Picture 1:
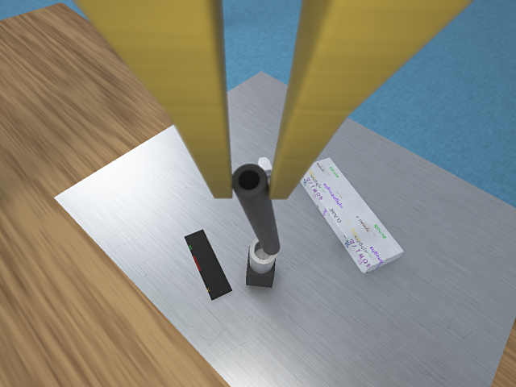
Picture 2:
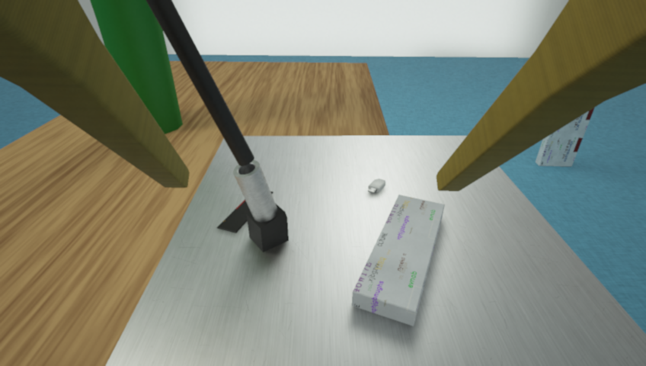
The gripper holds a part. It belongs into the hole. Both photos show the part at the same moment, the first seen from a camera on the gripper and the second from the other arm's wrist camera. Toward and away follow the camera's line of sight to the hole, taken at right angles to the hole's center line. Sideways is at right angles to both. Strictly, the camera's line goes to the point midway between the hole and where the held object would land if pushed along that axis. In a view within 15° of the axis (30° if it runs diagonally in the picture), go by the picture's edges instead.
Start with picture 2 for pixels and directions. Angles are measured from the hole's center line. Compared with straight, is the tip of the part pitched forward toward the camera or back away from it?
The tip is pitched forward toward the camera.
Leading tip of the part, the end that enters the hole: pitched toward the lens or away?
Toward the lens
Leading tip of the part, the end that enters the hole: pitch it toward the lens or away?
Away
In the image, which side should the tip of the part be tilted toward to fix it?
Left
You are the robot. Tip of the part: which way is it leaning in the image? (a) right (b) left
a
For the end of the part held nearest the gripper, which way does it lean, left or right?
left
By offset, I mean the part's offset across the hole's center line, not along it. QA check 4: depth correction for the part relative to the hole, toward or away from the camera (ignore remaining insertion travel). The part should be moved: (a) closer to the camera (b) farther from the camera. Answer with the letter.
b
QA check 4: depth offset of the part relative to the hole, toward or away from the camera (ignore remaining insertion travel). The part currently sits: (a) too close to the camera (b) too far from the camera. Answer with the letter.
a
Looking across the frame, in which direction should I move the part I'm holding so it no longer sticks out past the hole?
To the left.
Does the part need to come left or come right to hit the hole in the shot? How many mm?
Left, 2.4 mm
